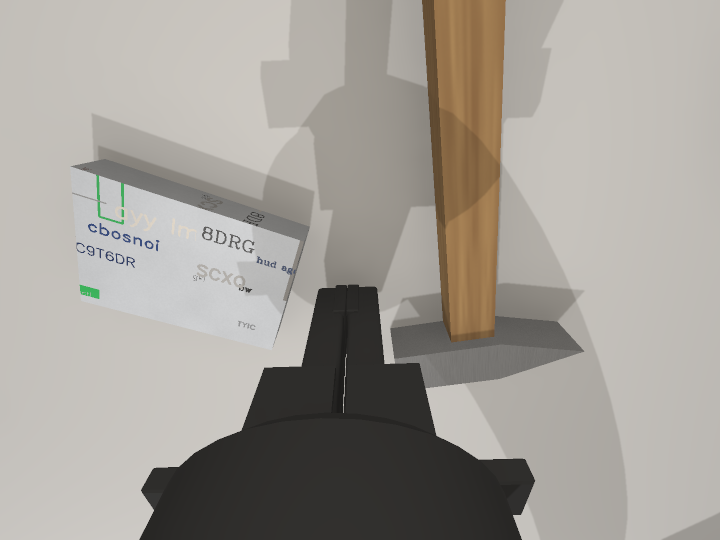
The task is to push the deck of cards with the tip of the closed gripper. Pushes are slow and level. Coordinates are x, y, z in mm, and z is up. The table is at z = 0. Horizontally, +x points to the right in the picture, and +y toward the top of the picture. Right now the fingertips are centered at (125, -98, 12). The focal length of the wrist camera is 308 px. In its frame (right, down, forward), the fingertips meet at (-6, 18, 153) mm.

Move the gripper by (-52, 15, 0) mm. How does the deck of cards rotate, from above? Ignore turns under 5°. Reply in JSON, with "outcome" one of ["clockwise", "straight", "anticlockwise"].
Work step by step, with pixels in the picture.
The push goes from (348, 305) to (238, 279).
In the picture, it goes mostly left.
The center of mass is at (196, 263). Projected to the push's height, it's at (193, 266).
The push's line passes through the center of mass.
Pushing left, through the center of mass, slides it with almost no turn.
Answer: {"outcome": "straight"}
